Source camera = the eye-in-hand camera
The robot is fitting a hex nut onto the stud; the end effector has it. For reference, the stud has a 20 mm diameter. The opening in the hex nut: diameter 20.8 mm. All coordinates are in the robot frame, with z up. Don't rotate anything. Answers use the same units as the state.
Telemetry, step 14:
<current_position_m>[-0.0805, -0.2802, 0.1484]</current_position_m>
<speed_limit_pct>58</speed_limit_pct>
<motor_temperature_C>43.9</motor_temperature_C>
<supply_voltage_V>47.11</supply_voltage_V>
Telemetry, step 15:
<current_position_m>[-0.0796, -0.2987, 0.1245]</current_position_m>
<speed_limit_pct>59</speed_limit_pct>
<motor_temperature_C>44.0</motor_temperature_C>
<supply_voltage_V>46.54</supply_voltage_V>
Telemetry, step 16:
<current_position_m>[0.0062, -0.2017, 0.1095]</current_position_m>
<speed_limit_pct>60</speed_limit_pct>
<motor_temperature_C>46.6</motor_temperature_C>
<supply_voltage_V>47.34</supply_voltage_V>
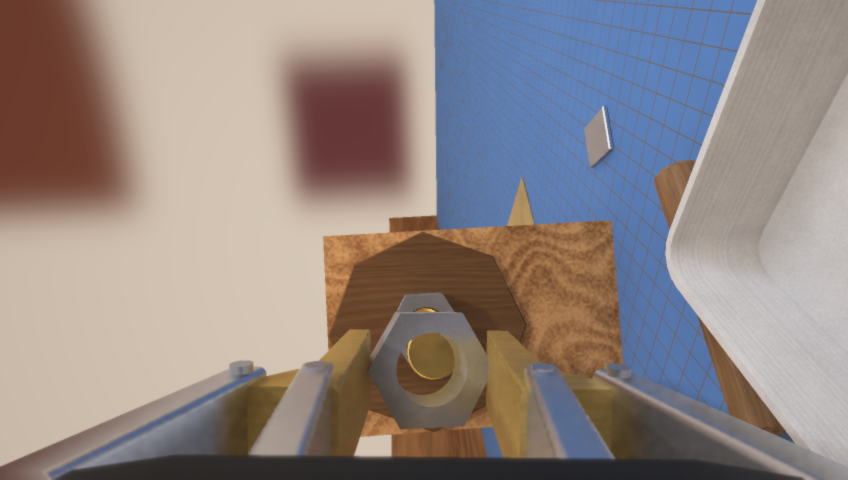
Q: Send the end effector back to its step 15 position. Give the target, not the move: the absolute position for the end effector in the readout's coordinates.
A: [-0.0796, -0.2987, 0.1245]
